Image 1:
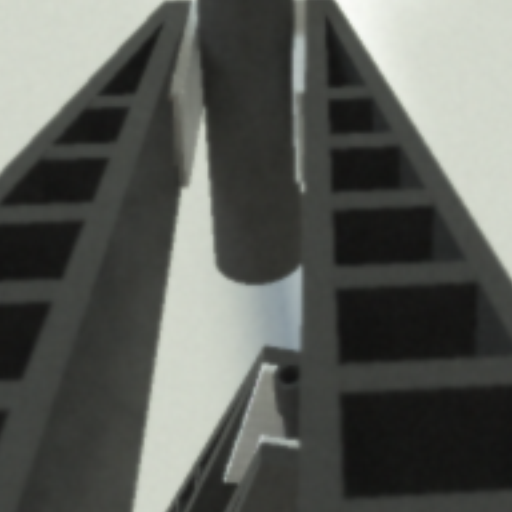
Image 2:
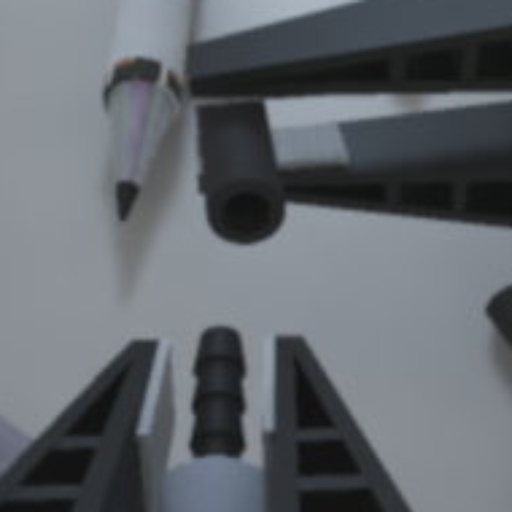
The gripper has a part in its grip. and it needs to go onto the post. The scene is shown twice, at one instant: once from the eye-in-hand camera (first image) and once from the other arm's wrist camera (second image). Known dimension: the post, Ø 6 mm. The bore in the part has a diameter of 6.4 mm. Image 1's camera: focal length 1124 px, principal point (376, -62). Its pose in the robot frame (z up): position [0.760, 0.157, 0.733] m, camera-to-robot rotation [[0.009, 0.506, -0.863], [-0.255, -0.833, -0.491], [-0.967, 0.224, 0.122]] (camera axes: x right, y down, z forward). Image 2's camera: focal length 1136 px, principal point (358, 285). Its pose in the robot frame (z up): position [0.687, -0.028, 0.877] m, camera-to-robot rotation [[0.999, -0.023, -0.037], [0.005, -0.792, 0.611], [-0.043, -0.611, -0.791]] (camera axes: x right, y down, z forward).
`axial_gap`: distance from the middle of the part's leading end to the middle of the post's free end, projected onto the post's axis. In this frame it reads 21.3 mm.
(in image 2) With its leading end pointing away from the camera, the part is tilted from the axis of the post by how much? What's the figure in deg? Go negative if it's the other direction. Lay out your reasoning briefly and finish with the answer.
Leading end at (246, 213)
20 mm back along its center line: (234, 134)
If it were straight, that would be at (247, 113)
The difference has a component of 19.7 px further from the camera
At about 5.6 px/mm, that's 19.7 / 5.6 = 3.5 mm
Its back end leans asin(3.5 / 20) = 10° that way, so its leading end points nearer to the camera
So: -10

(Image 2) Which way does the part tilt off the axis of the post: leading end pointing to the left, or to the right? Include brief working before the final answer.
Leading end at (246, 213)
20 mm back along its center line: (234, 134)
If it were straight, that would be at (247, 113)
The difference has a component of 12.4 px to the left
At about 7.21 px/mm, that's 12.4 / 7.21 = 1.7 mm
Its back end leans asin(1.7 / 20) = 5° that way, so its leading end points to the right
So: Right

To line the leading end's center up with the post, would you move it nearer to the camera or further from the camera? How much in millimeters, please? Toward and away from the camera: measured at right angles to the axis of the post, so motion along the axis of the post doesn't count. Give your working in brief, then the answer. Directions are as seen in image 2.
Image 2: leading end at (246, 213), post at (220, 338)
Image 1: leading end at (259, 258), post at (290, 374)
Let g be the gap along the axis, d the offset away from image 2's camera, and s the offset to the right in image 2
s ≈ 2.8 mm
In image 2 it looks 15.9 mm out along the axis: 0.77 g - 0.64 d + 0.01 s = 15.9
In image 1 it looks 0.3 mm across the axis (right is positive): 0.99 d - 0.15 s = 0.3
Solving: g = 21.2 mm, d = 0.7 mm
So: Nearer, 0.7 mm

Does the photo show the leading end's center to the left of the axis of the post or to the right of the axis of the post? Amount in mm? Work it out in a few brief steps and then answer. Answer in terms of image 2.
Leading end at (246, 213), post at (220, 338)
Gap along the axis ≈ 21.3 mm
Pushed straight on, it lands at (245, 343)
Its miss has a component of 24.5 px to the right
Scale that way ≈ 8.85 px/mm
Offset = 24.5 / 8.85 = 2.8 mm
So: Right, 2.8 mm

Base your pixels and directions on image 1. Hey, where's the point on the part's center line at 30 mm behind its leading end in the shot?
(246, 18)

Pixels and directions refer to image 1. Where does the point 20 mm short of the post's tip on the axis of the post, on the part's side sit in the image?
(255, 252)

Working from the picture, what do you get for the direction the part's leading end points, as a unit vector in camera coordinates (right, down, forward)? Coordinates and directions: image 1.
[0.01, 0.94, 0.35]

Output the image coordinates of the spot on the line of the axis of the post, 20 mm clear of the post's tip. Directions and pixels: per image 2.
(224, 216)

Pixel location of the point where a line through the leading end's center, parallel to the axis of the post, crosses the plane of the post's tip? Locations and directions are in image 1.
(298, 390)
